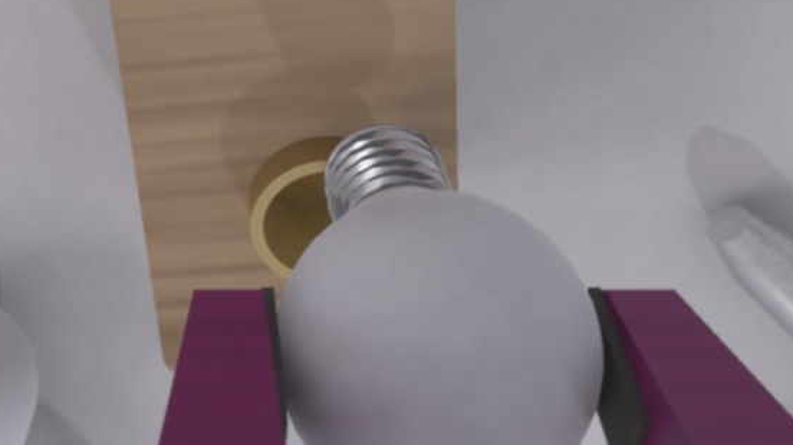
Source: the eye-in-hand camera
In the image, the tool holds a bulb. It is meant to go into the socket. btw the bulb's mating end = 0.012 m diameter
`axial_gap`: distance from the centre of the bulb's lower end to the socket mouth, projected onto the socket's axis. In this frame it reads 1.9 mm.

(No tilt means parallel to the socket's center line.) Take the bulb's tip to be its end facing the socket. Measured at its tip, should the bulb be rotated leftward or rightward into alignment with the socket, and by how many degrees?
Rightward, 2°
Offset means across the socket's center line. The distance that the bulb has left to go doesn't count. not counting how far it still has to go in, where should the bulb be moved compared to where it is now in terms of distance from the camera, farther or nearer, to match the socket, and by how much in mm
farther, 6.8 mm
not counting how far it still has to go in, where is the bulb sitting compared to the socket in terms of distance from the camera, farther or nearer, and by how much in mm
nearer, 6.8 mm
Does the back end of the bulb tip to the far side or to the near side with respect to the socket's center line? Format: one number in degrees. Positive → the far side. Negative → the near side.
-1
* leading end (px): (381, 171)
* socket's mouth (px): (328, 225)
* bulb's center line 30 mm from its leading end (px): (440, 371)
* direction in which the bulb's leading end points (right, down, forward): [0.00, -0.46, 0.89]
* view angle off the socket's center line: 36 deg
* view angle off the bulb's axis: 34 deg
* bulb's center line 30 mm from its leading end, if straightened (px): (429, 376)
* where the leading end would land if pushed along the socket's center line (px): (379, 160)
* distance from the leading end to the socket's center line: 9.4 mm
